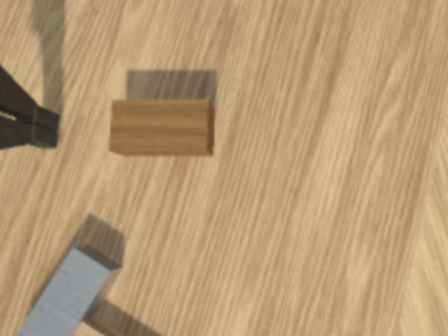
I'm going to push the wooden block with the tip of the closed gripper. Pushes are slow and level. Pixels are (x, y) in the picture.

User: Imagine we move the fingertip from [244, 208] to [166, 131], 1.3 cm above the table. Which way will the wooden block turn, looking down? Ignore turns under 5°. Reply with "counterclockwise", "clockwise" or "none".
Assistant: counterclockwise
